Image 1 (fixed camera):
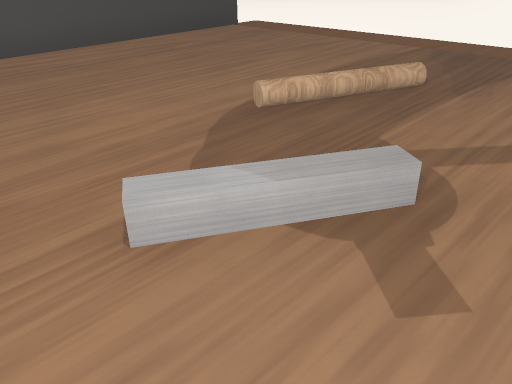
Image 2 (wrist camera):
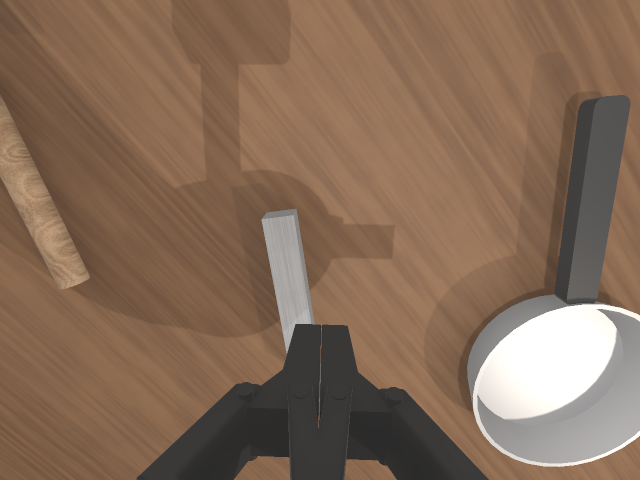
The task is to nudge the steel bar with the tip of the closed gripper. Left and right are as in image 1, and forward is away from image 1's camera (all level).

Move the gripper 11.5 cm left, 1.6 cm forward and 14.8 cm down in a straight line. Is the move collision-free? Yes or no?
No
